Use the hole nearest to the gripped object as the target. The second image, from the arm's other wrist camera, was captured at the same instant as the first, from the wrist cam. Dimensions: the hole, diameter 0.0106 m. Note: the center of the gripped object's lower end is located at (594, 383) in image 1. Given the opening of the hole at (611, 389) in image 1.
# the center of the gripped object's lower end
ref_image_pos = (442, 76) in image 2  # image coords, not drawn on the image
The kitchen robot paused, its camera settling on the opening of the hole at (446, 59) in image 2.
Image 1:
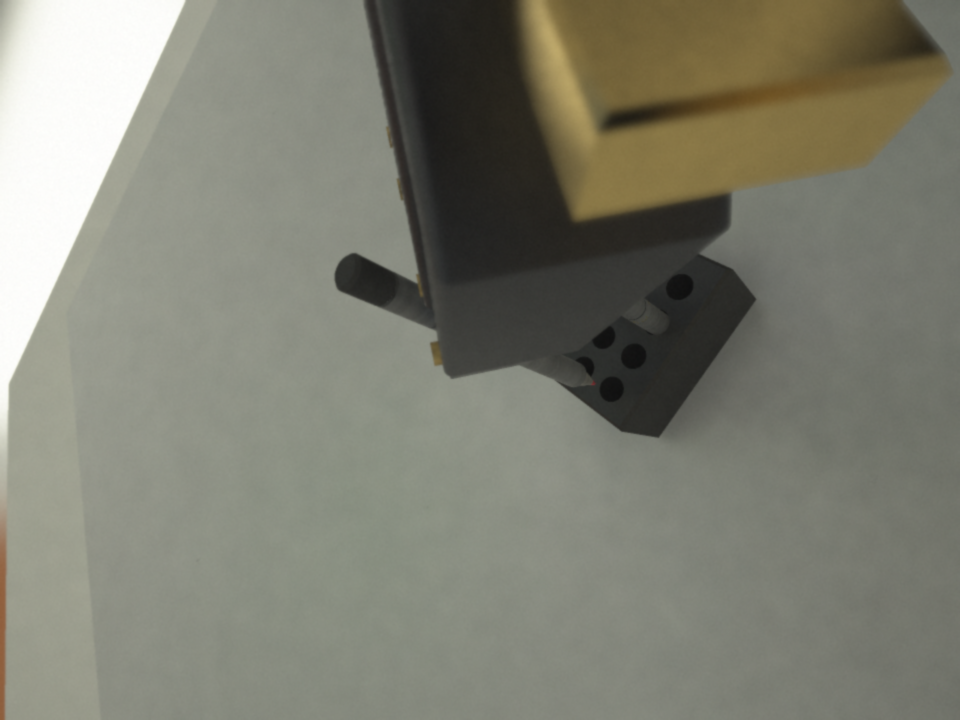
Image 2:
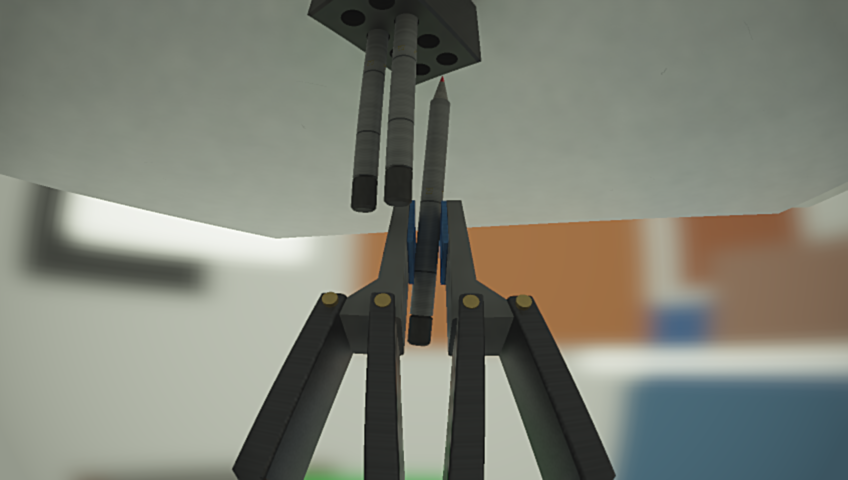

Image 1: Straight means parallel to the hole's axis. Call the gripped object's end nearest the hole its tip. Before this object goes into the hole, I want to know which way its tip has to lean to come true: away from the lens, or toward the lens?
Away from the lens

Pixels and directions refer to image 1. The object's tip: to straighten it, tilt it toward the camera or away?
Away, by 2°.

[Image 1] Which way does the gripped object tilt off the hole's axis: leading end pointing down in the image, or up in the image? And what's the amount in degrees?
down, 4°

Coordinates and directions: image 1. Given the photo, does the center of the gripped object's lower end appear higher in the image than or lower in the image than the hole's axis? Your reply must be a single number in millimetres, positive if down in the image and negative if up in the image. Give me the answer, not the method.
0.0
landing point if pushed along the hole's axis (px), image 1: (604, 386)
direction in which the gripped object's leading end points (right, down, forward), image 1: [0.62, 0.24, 0.74]
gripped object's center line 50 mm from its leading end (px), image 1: (523, 351)
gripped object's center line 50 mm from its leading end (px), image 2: (434, 171)
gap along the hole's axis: 9.1 mm
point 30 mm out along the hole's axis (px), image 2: (447, 110)
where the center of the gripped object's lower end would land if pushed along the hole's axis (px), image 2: (442, 62)

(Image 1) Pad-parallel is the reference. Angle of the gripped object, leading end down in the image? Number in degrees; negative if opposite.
4

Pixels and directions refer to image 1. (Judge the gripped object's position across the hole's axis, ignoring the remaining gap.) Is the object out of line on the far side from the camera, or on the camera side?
On the far side from the camera, 3.4 mm.

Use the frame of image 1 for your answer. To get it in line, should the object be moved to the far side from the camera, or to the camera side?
To the camera side, 3.4 mm.
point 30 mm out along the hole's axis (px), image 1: (576, 378)

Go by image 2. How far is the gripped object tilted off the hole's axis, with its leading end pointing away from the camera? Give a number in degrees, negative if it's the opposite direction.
1
